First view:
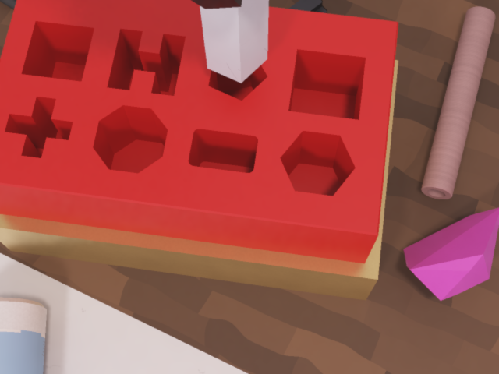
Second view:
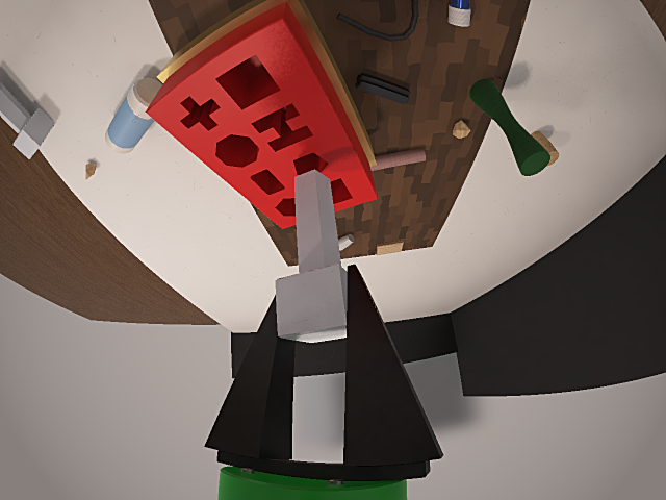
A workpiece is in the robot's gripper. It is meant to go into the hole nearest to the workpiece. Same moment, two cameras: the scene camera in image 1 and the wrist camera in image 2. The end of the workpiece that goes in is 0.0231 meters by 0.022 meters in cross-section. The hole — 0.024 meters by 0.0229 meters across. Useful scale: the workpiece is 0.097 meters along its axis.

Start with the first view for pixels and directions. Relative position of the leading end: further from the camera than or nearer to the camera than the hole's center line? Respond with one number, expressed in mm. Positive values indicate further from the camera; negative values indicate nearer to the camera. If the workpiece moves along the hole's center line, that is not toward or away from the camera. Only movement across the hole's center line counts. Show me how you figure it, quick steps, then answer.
The first view: leading end at [235, 55], hole at [236, 72]
The second view: leading end at [311, 182], hole at [310, 165]
Let g be the gap along the axis, d the offset away from the first view's camera, and s the offset to the right in the first view
s ≈ 0.2 mm
In the first view it looks 6.7 mm out along the axis: 0.47 g + 0.88 d = 6.7
In the second view it looks 10.7 mm out along the axis: 0.72 g - 0.4 d + 0.57 s = 10.7
Solving: g = 14.6 mm, d = -0.2 mm
So: -0.2

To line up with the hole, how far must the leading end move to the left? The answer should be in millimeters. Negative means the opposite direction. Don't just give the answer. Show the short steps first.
Leading end at [235, 55], hole at [236, 72]
Gap along the axis ≈ 14.6 mm
Pushed straight in, it lands at [237, 73]
Its miss has a component of 0.5 px to the right
Scale that way ≈ 2.5 px/mm
Offset = 0.5 / 2.5 = 0.2 mm
So: 0.2
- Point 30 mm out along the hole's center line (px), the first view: [234, 33]
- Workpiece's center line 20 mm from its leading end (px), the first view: [234, 27]
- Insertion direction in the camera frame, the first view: [0.01, 0.34, 0.94]
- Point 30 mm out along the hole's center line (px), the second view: [312, 200]
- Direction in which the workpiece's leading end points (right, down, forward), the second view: [-0.11, -0.89, 0.44]
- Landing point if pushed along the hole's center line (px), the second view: [310, 165]

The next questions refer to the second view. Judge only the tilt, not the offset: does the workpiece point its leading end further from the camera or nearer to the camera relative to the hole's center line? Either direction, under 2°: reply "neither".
neither

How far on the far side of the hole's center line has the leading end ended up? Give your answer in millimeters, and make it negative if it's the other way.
0.2
